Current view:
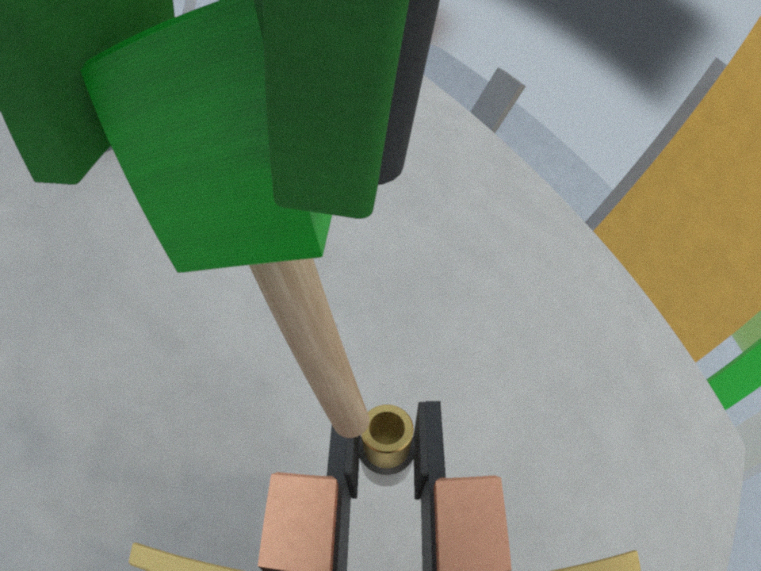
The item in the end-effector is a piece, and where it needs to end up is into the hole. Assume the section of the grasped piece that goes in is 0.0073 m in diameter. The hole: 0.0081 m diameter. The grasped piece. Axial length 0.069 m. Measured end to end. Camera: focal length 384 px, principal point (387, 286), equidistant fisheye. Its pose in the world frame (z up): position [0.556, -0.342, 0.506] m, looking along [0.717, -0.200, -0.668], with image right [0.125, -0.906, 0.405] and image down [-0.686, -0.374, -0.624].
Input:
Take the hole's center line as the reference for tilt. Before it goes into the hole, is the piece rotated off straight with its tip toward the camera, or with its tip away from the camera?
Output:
It's rotated with its tip toward the camera.

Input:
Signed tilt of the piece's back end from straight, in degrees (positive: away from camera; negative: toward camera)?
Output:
+6°

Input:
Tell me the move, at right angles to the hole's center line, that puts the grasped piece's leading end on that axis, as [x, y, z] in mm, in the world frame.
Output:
[3.5, -6.0, 2.9]

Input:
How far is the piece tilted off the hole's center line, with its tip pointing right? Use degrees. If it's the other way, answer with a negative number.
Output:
7

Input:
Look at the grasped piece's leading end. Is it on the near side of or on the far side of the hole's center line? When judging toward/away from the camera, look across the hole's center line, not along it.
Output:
near side

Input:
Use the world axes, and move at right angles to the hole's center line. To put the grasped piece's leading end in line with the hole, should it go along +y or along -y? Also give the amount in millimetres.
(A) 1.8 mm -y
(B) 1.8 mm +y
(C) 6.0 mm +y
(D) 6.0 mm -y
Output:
D

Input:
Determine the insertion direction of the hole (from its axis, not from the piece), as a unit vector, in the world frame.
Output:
[0.10, -0.39, -0.92]

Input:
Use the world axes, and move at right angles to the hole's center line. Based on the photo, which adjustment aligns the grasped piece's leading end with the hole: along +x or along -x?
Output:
+x

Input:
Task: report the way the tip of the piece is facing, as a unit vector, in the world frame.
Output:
[0.03, -0.52, -0.85]

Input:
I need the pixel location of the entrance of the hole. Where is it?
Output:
(386, 427)

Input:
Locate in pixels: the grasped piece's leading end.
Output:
(351, 421)

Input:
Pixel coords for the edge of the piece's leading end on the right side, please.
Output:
(369, 418)

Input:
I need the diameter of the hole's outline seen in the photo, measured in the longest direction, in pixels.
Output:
36 px

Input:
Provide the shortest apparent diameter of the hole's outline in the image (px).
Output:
33 px

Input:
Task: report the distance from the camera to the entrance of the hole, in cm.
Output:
8.8 cm

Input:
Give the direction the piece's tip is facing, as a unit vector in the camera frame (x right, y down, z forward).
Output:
[0.13, 0.71, 0.69]

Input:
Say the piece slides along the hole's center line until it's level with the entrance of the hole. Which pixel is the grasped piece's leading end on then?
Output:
(355, 438)

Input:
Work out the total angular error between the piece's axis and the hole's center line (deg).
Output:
9°
